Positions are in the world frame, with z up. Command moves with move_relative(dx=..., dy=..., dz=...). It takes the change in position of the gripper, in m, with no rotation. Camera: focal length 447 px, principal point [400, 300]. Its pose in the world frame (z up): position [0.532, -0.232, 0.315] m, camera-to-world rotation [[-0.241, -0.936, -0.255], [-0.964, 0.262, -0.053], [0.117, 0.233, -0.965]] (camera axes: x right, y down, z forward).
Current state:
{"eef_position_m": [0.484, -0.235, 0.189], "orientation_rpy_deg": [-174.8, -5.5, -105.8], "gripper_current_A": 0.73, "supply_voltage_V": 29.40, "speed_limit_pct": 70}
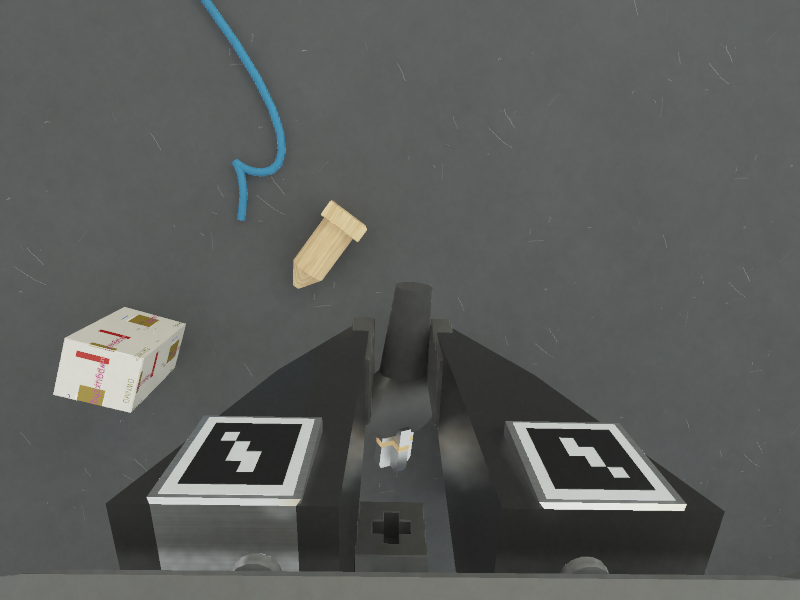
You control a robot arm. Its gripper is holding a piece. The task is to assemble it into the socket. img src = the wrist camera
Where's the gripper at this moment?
[0.484, -0.235, 0.189]

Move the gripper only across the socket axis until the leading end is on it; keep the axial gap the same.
move_relative(dx=0.000, dy=0.000, dz=0.002)

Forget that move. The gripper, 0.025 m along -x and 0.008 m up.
move_relative(dx=-0.025, dy=0.000, dz=0.008)
